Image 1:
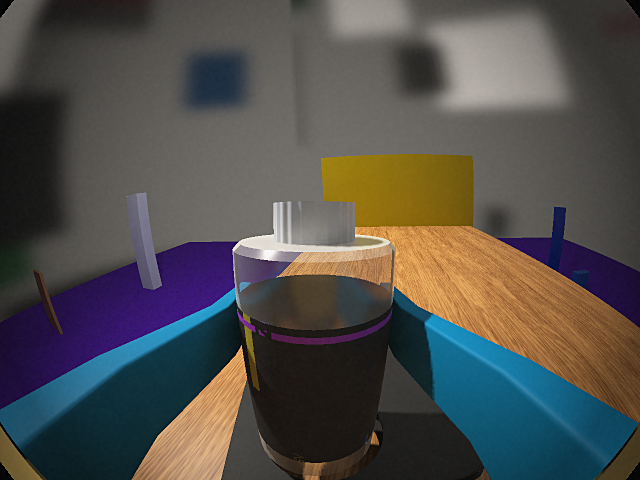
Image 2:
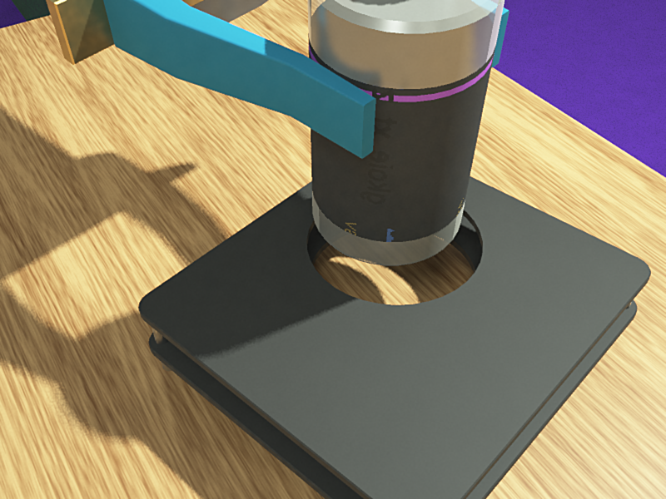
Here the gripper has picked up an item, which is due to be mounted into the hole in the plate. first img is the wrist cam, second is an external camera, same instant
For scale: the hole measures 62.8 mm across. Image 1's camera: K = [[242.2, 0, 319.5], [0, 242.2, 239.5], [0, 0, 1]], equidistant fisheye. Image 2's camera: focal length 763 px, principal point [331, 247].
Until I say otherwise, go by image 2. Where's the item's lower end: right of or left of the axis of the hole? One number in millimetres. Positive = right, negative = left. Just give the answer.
-3.2

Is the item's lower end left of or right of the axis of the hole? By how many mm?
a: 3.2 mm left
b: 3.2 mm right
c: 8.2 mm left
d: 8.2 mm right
a

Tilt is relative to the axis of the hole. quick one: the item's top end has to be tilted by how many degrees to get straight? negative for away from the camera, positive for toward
-6.3°

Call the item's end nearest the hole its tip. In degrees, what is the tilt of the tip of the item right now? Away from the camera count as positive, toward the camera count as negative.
+6.3°

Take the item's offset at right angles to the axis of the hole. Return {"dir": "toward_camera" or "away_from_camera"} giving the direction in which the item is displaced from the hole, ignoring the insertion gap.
{"dir": "away_from_camera"}

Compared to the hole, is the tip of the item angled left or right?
Left.

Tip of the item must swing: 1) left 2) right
2

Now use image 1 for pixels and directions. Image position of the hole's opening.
[322, 430]

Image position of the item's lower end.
[316, 433]

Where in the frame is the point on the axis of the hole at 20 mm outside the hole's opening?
[320, 409]

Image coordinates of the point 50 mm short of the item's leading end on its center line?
[315, 355]

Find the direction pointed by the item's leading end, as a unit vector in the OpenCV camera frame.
[0.00, 0.99, 0.12]

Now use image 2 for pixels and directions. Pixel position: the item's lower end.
[386, 211]

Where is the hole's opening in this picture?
[394, 240]

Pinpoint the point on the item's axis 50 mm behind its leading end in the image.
[395, 100]

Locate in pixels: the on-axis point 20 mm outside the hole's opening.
[396, 196]

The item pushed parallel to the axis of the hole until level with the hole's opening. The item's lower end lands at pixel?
[385, 227]

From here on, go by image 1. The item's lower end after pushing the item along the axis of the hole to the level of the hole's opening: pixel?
[317, 440]
